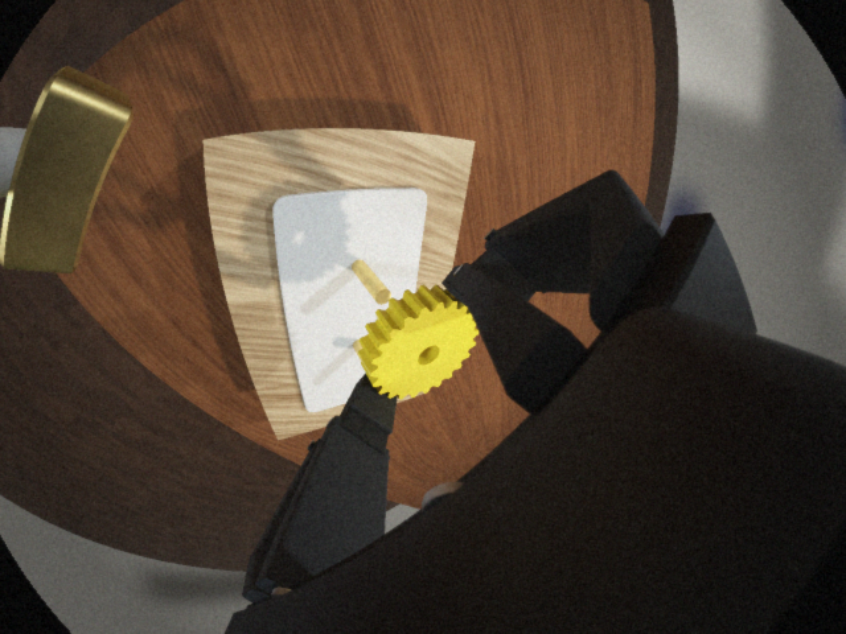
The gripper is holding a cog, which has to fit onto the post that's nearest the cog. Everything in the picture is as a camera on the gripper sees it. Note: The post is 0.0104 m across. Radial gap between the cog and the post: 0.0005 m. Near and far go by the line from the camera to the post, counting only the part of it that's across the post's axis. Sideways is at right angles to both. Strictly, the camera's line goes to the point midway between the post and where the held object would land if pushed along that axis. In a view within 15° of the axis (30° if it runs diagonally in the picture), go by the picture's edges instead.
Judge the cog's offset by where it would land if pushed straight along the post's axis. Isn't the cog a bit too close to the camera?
Yes
